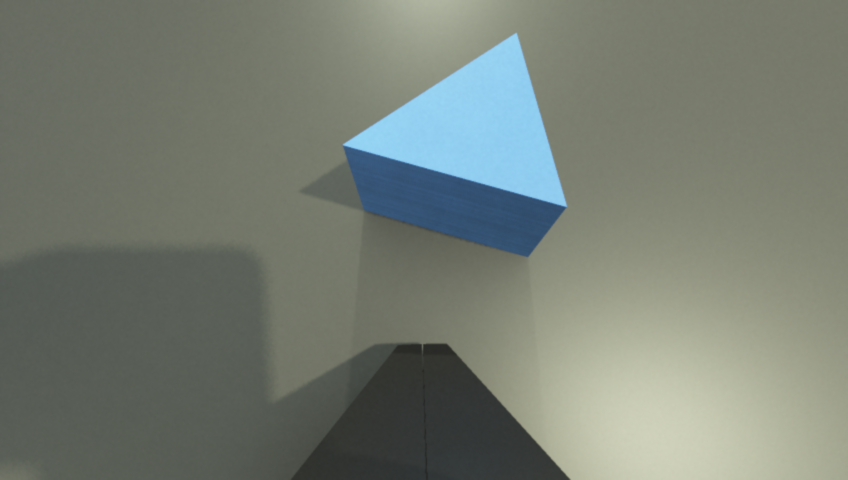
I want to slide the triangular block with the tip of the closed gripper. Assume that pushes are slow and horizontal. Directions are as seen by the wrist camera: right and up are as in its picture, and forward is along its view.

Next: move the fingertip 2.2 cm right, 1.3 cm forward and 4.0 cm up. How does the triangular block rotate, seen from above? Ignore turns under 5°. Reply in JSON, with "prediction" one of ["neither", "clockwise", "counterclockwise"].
{"prediction": "counterclockwise"}

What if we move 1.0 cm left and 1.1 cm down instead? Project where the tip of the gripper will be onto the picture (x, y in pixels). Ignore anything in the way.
[377, 402]

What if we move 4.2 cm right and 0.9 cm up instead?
[621, 306]

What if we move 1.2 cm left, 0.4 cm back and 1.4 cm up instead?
[363, 286]

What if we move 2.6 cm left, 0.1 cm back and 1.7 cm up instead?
[296, 272]

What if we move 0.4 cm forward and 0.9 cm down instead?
[422, 385]
